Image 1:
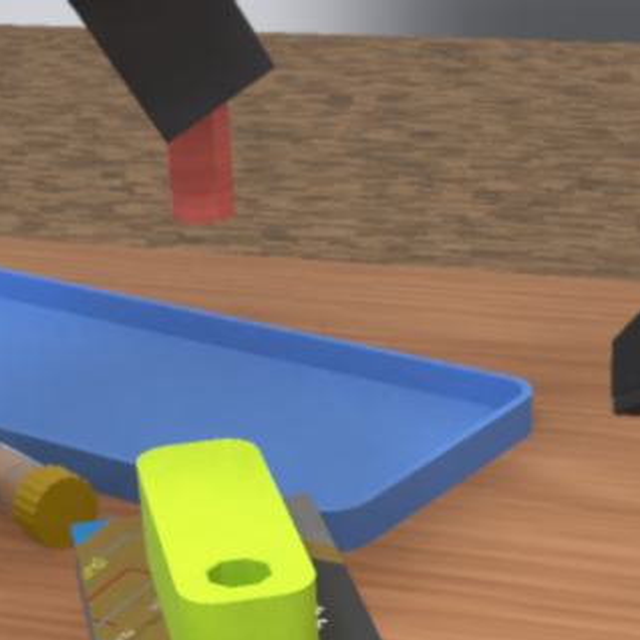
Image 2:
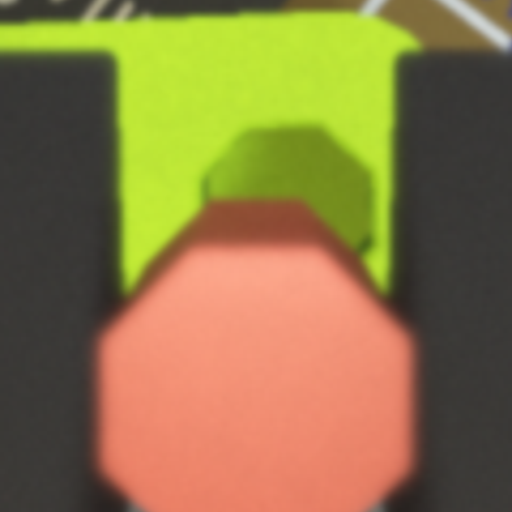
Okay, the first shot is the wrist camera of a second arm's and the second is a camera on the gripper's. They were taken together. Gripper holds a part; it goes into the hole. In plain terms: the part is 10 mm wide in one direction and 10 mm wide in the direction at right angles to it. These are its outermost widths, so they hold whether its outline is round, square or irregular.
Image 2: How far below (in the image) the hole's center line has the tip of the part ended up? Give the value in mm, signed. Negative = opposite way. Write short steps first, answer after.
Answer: Tip at (255, 309), hole at (286, 213)
Gap along the axis ≈ 64.7 mm
Pushed straight in, it lands at (278, 228)
Its miss has a component of 15.4 px down in the image
Scale that way ≈ 15.01 px/mm
Offset = 15.4 / 15.01 = 1.0 mm
=> 1.0
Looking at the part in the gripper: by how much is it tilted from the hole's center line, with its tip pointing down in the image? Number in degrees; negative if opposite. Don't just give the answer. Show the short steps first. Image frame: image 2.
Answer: Tip at (255, 309)
30 mm back along its center line: (255, 379)
If it were straight, that would be at (236, 381)
The difference has a component of 1.5 px up in the image
At about 28.63 px/mm, that's 1.5 / 28.63 = 0.1 mm
Its rear end leans asin(0.1 / 30) = 0° that way
=> 0
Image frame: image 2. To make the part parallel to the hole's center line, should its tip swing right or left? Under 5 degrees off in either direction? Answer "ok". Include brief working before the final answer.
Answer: Tip at (255, 309)
30 mm back along its center line: (255, 379)
If it were straight, that would be at (236, 381)
The difference has a component of 19.9 px right
At about 28.77 px/mm, that's 19.9 / 28.77 = 0.7 mm
Its rear end leans asin(0.7 / 30) = 1° that way, so its tip points left
=> ok
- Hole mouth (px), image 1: (238, 571)
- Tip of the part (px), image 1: (203, 213)
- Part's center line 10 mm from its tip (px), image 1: (198, 151)
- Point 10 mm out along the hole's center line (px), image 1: (234, 520)
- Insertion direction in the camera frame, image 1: [0.04, 0.84, 0.54]
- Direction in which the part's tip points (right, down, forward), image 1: [0.04, 0.83, 0.56]
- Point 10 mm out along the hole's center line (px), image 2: (284, 221)
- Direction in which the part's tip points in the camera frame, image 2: [0.00, -0.08, 1.00]
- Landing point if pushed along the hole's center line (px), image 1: (232, 570)
